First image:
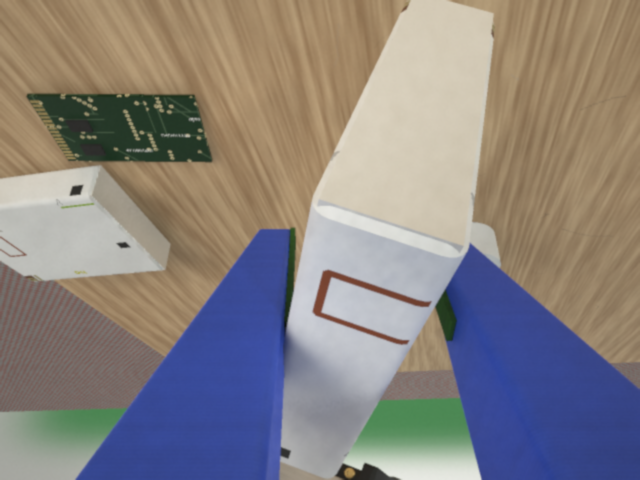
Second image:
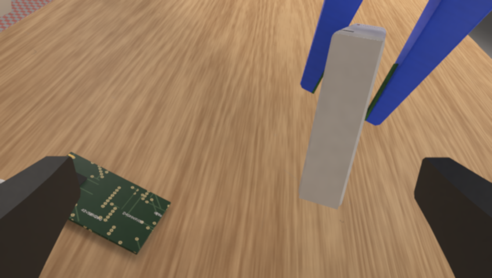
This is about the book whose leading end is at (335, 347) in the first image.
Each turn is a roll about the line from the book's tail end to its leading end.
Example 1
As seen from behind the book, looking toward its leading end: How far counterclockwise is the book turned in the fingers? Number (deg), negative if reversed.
-18
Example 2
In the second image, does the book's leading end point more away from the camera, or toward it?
Toward
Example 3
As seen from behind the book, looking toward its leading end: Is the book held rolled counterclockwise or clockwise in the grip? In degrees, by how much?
Clockwise, 18°
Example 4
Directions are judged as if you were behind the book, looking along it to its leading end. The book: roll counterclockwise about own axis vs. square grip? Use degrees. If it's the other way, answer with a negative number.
-18
